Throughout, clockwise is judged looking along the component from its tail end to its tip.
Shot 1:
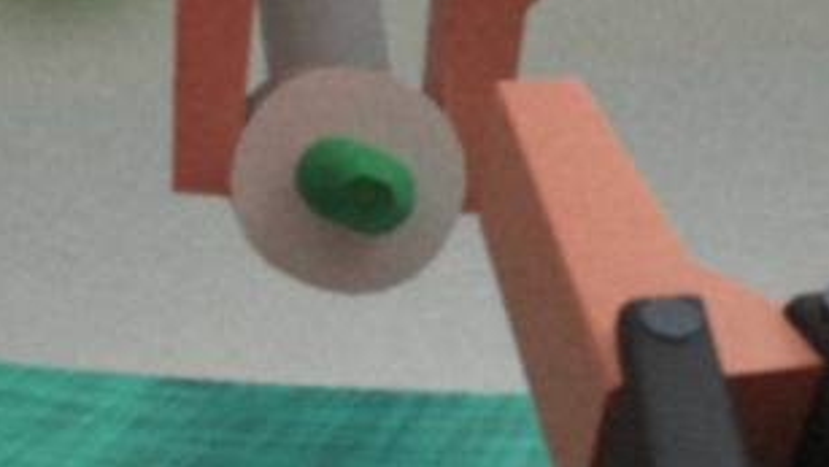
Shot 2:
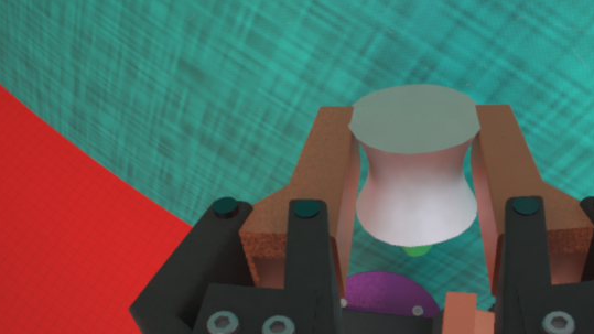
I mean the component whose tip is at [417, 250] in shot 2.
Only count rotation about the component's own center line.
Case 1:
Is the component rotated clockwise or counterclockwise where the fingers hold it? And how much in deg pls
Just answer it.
counterclockwise, 17°
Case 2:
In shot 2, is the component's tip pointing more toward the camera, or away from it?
away
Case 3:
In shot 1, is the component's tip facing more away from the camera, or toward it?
toward
